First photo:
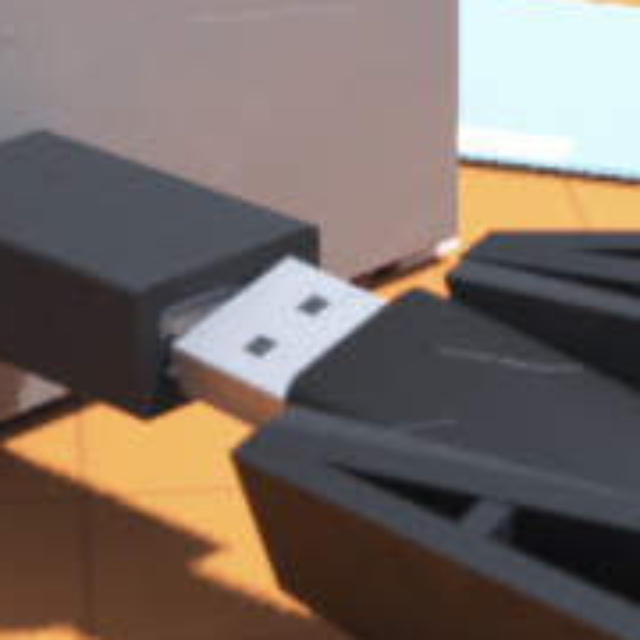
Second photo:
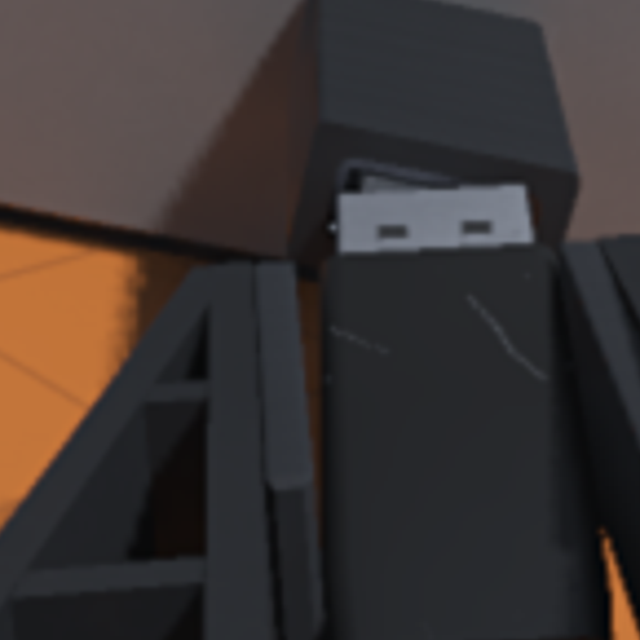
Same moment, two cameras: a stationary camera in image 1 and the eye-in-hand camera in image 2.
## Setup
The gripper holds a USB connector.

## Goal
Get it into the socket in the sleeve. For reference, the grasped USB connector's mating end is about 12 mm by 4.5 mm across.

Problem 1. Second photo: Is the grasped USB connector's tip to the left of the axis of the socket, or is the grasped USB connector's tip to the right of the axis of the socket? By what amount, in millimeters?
Left, 0.1 mm
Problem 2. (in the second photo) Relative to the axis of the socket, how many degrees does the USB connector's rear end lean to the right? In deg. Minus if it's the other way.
-1
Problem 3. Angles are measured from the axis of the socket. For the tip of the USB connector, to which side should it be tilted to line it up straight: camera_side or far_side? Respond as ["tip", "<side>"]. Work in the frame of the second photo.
["tip", "far_side"]
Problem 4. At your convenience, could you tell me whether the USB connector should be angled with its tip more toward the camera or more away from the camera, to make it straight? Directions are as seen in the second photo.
Away
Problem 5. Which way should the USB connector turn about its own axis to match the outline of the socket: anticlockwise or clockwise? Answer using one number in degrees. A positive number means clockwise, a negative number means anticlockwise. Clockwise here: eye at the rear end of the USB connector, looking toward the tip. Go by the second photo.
16
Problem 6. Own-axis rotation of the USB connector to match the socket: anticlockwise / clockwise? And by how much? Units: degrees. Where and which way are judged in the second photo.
Clockwise, 16°
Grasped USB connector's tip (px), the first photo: (234, 323)
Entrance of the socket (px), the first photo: (231, 322)
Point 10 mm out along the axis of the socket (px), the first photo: (333, 361)
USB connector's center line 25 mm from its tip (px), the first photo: (500, 449)
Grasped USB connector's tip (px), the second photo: (432, 219)
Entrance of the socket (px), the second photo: (433, 217)
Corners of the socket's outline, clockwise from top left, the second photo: (348, 165), (533, 203), (515, 268), (332, 231)
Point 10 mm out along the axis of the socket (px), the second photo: (441, 282)
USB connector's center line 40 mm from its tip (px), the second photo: (463, 579)
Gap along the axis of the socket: 0.4 mm
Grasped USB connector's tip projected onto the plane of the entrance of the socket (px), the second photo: (432, 217)
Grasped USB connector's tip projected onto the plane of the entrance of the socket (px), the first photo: (230, 322)
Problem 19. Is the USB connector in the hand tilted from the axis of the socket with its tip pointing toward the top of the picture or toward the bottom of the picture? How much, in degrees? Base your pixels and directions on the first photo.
Up, 3°
